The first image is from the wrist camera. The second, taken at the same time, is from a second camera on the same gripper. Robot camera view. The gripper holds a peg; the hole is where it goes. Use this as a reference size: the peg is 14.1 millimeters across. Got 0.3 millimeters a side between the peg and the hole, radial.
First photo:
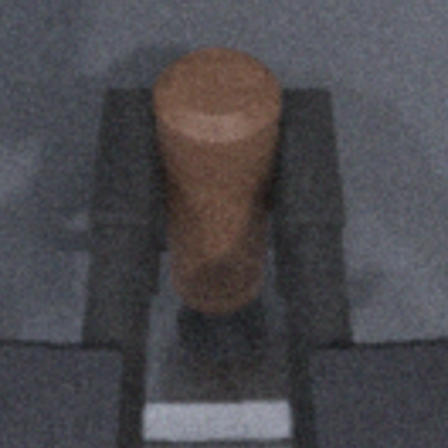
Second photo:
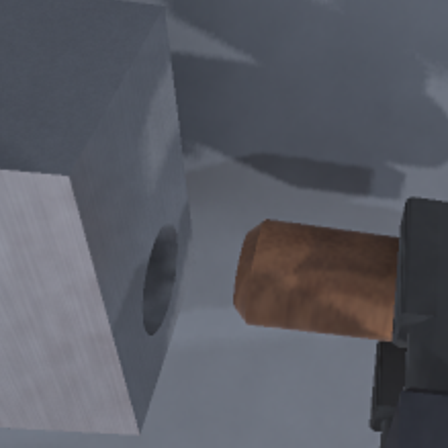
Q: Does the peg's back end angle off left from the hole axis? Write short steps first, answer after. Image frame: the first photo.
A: Tip at x=217, y=278
30 mm back along its center line: x=217, y=160
If it were straight, that would be at x=206, y=156
The difference has a component of 10.4 px right
At about 8.19 px/mm, that's 10.4 / 8.19 = 1.3 mm
Its back end leans asin(1.3 / 30) = 2° that way, so its tip points left
Answer: No

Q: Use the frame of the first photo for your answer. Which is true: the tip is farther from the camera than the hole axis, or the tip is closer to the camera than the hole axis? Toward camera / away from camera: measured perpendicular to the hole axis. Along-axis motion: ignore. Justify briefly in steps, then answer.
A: The first photo: tip at x=217, y=278, hole at x=222, y=320
The second photo: tip at x=242, y=269, hole at x=161, y=277
Let g be the gap along the axis, d the offset away from the first photo's camera, and s the offset to the right in the first photo
s ≈ -0.3 mm
In the first photo it looks 6.4 mm out along the axis: 0.45 g + 0.89 d = 6.4
In the second photo it looks 9.8 mm out along the axis: 0.97 g + 0.13 d + 0.21 s = 9.8
Solving: g = 9.9 mm, d = 2.2 mm
Answer: Farther

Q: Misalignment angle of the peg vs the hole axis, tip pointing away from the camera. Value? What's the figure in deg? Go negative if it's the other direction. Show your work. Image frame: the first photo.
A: If it were straight, the peg would be seen about 30° from end-on
It's seen about 29° from end-on
Its back end leans 30 - 29 = 1° closer to the camera, so its tip points farther from the camera
Answer: 1
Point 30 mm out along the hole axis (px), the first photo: x=213, y=216
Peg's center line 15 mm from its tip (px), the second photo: x=354, y=283
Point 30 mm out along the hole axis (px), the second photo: x=391, y=296
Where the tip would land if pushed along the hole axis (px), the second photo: x=165, y=262
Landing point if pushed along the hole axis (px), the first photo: x=219, y=308

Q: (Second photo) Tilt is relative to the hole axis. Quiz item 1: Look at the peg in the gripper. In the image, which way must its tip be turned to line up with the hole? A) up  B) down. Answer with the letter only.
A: B
